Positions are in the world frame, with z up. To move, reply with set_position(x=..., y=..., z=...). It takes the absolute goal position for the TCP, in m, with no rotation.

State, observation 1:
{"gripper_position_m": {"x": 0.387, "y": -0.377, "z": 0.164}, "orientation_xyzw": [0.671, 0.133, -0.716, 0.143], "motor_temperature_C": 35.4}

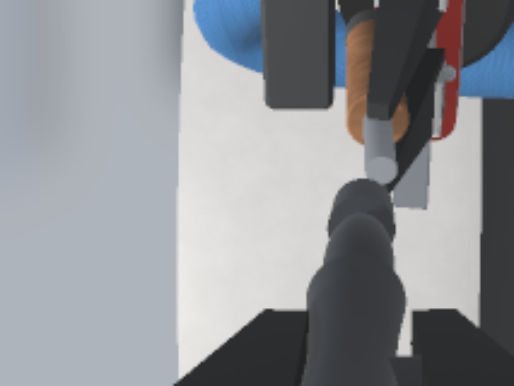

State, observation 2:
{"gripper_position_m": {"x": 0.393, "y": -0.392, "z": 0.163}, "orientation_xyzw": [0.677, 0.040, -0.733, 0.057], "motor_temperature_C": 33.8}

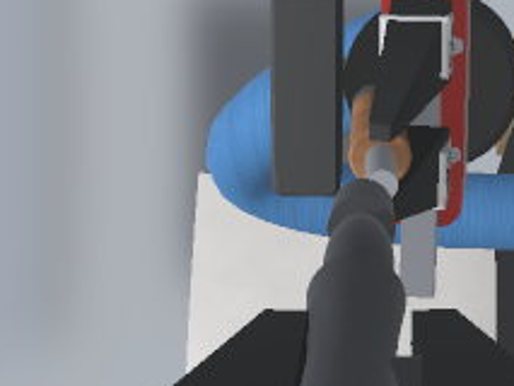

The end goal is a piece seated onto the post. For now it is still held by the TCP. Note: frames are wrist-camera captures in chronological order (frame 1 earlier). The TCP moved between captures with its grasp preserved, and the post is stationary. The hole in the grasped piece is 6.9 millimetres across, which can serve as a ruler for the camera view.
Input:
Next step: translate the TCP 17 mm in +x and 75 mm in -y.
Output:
set_position(x=0.410, y=-0.467, z=0.163)

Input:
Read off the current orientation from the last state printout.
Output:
[0.677, 0.040, -0.733, 0.057]
